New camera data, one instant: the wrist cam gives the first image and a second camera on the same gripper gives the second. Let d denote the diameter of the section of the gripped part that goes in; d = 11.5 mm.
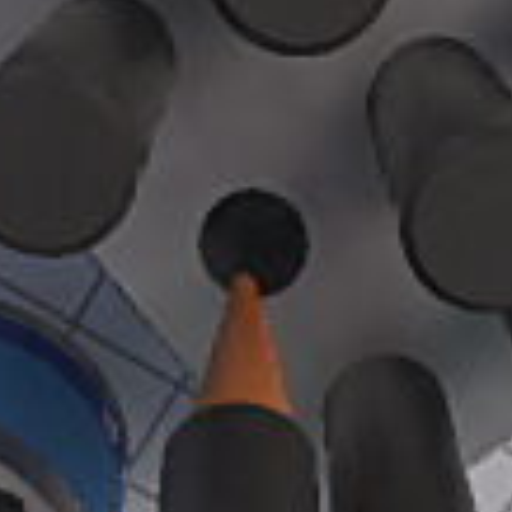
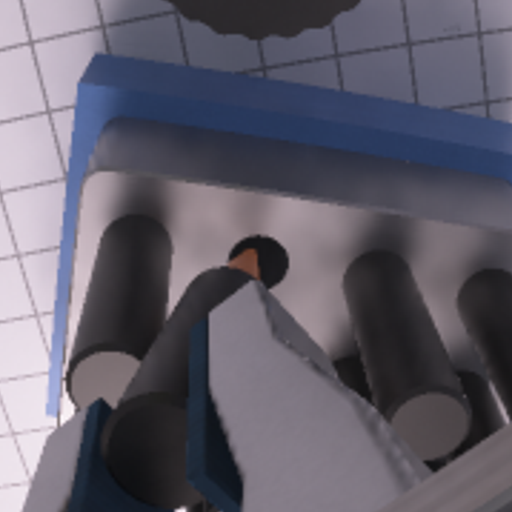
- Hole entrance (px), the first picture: (253, 244)
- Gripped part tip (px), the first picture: (243, 283)
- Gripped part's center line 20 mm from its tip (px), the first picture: (241, 379)
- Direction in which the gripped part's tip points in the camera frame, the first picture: [-0.04, -0.63, 0.77]
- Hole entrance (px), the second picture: (258, 263)
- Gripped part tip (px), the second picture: (250, 254)
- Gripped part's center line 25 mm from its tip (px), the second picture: (234, 290)
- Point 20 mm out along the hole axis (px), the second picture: (263, 308)
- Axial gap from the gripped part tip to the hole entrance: 2.9 mm
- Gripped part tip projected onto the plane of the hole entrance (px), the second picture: (250, 248)
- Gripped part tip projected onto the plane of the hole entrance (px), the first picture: (244, 276)

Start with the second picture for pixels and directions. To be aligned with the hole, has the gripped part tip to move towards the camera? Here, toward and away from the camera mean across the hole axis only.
No

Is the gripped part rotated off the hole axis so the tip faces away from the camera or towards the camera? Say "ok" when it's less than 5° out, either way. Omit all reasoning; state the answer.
Away

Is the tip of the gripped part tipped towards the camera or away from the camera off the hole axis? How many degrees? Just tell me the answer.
10° away

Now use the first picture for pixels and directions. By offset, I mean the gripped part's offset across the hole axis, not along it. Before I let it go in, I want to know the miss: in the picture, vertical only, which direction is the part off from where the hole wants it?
Down

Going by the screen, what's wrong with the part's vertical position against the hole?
It's low

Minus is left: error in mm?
-1.1 mm
